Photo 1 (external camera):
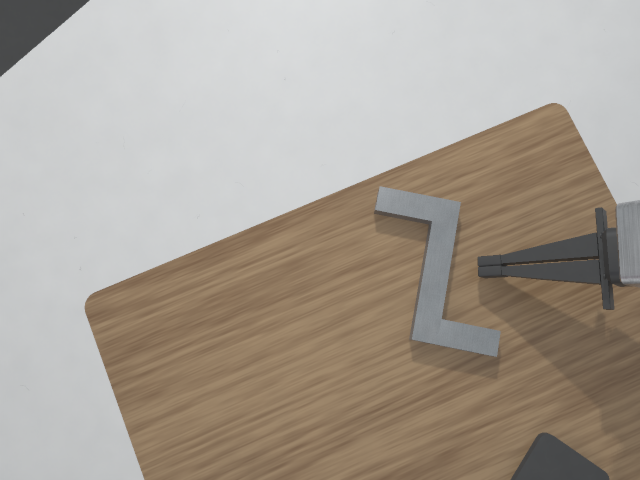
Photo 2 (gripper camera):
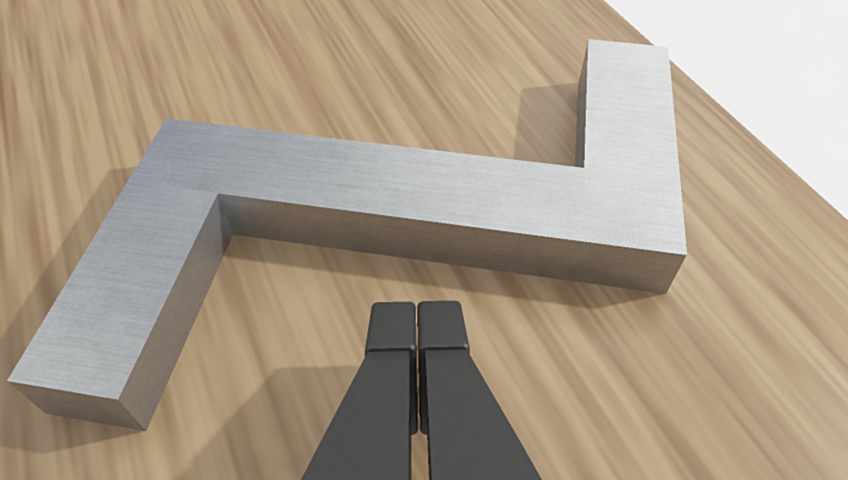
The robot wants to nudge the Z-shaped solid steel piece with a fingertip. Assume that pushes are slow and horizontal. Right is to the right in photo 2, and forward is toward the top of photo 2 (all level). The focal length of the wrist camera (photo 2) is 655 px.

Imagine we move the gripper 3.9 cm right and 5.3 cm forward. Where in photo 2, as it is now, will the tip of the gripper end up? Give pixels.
(560, 168)

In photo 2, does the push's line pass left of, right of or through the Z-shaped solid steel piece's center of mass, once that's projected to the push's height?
Right of it

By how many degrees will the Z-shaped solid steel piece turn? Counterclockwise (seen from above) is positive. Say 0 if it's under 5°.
17

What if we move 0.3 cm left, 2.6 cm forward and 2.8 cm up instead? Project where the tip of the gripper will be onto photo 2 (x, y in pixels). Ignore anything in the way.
(401, 170)
